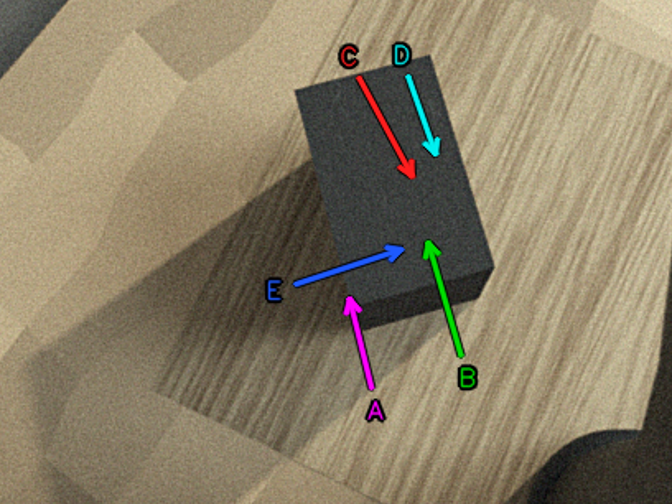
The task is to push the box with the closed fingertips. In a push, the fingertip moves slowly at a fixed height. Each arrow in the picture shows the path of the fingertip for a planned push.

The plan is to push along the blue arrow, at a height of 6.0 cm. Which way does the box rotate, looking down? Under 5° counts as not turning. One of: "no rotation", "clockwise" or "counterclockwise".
counterclockwise
